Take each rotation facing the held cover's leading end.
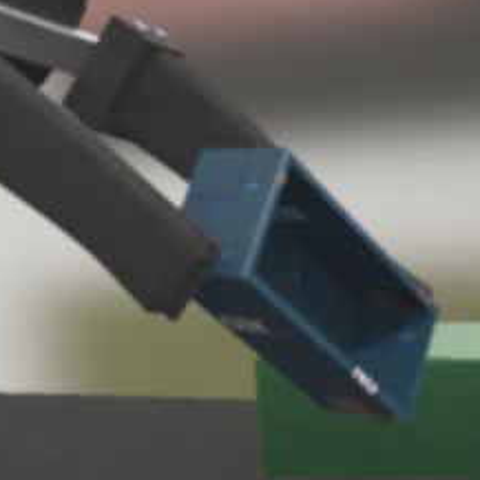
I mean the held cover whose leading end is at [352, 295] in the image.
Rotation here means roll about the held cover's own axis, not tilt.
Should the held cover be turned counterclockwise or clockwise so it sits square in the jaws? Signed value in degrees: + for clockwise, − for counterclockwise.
-21
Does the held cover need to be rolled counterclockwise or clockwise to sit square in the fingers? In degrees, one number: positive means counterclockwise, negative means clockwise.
+21
